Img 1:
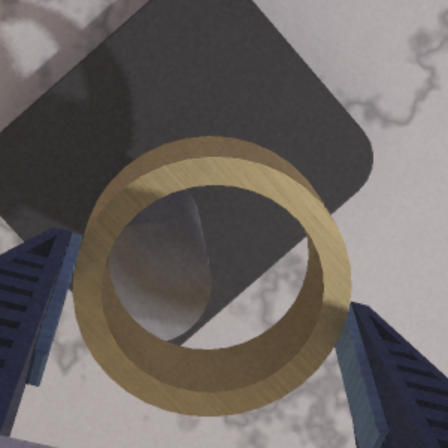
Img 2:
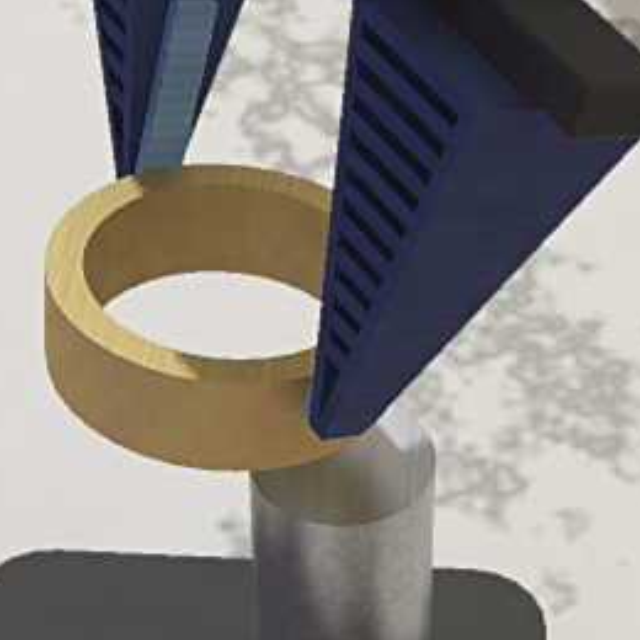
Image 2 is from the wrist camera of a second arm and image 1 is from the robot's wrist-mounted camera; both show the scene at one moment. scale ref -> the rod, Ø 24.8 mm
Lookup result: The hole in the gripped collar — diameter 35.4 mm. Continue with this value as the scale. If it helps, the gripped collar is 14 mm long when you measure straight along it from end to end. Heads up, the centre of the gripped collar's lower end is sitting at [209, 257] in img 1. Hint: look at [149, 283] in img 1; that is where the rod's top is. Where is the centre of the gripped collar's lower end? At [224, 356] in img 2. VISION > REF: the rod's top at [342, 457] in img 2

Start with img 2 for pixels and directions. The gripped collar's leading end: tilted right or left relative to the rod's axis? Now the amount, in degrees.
Left, 5 degrees
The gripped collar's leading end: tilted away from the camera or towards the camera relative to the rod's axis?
Towards
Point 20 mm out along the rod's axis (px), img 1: [147, 319]
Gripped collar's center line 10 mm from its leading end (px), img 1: [212, 281]
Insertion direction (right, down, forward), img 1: [-0.06, -0.09, 0.99]
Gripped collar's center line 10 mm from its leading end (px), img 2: [228, 293]
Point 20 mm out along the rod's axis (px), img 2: [341, 345]
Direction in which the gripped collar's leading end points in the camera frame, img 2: [-0.13, 0.72, 0.69]
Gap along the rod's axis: 17.5 mm
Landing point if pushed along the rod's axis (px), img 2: [229, 454]
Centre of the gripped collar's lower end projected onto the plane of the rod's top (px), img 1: [203, 233]
